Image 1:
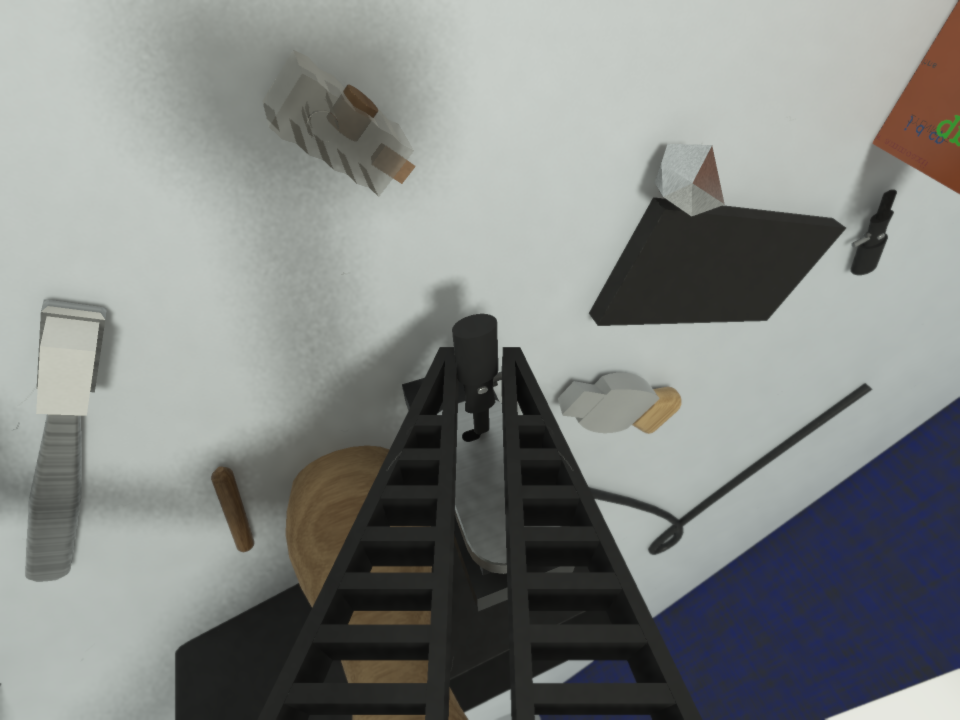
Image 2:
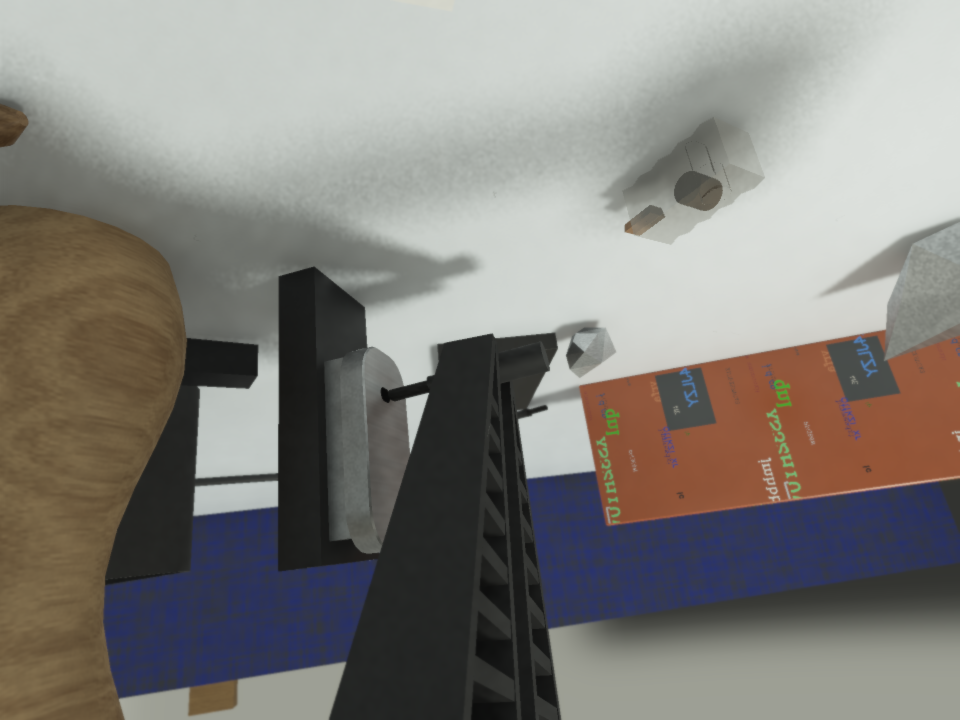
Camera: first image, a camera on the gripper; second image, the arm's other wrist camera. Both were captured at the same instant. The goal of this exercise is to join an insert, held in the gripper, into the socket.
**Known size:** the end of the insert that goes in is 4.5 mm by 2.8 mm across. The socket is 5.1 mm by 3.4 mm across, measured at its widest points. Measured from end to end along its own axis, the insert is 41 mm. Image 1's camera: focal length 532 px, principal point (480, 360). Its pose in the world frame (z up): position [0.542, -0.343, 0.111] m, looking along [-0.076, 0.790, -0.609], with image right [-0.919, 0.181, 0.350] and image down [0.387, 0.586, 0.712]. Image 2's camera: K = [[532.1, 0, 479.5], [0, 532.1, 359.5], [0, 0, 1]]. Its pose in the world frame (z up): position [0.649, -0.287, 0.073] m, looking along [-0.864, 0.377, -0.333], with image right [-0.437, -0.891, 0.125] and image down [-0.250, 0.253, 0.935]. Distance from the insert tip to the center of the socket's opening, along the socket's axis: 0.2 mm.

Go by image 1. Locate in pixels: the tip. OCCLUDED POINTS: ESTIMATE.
(482, 429)
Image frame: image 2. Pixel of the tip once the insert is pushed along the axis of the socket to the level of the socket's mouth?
(391, 395)
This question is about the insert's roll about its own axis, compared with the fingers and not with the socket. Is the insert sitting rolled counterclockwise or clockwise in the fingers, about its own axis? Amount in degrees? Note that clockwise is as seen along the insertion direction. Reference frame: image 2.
counterclockwise, 23°
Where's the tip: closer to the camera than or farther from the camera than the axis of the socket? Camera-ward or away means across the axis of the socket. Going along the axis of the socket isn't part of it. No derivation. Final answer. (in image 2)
farther
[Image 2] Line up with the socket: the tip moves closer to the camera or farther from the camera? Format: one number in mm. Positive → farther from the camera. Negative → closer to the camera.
-3.5
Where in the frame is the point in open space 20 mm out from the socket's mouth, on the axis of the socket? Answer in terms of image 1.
(468, 392)
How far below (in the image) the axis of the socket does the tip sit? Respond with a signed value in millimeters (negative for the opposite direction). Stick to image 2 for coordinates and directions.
0.5
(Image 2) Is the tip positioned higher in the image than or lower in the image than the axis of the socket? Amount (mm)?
lower, 0.5 mm
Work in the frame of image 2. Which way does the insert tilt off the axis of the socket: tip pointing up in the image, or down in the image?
down
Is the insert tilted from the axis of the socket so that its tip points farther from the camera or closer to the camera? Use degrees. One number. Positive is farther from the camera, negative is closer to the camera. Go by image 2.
0
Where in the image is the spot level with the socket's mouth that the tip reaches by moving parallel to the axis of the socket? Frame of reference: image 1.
(482, 429)
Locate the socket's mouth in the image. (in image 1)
(471, 435)
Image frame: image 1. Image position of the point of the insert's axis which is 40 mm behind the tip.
(474, 328)
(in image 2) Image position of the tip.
(391, 395)
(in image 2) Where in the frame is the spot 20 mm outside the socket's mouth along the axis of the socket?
(460, 379)
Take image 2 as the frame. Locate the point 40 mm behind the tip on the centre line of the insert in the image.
(541, 357)
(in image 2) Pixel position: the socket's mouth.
(385, 395)
